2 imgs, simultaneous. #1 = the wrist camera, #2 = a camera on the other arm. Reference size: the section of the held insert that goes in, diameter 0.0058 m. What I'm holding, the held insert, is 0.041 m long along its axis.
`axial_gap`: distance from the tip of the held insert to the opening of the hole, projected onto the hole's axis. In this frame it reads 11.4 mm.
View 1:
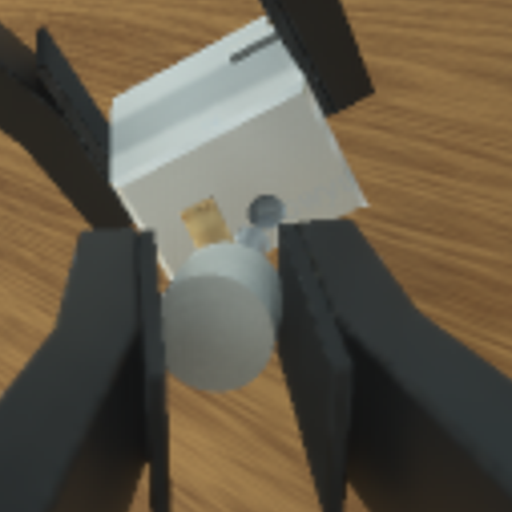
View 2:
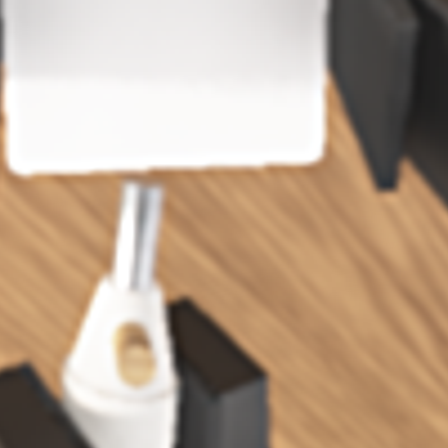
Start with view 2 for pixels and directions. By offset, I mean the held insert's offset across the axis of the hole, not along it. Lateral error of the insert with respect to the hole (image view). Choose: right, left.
Left

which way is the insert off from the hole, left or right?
left

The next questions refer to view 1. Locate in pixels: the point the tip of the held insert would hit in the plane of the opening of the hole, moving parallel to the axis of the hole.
(243, 216)

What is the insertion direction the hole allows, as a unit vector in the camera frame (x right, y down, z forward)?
[-0.01, -0.41, 0.91]

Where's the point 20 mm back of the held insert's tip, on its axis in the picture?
(234, 281)

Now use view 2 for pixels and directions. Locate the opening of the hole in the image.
(169, 100)

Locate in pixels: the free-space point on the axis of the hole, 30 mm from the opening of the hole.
(170, 289)

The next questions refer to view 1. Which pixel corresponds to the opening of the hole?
(266, 212)

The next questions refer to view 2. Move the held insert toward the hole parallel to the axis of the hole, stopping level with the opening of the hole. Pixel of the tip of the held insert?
(142, 106)

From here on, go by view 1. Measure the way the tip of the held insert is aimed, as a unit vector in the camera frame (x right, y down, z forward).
[0.24, -0.26, 0.93]

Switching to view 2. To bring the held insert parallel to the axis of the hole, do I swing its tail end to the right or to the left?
Right

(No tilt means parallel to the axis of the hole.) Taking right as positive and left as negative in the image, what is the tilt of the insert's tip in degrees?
7°

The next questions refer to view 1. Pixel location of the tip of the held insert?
(251, 243)

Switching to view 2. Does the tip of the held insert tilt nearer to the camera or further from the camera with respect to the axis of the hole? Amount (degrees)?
15° further

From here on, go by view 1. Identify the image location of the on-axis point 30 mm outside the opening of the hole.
(294, 293)

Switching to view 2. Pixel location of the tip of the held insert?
(143, 180)

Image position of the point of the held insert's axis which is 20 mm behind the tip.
(126, 324)

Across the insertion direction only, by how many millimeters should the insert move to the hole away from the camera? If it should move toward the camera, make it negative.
+2 mm

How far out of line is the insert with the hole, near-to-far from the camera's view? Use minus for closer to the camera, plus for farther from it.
-2 mm
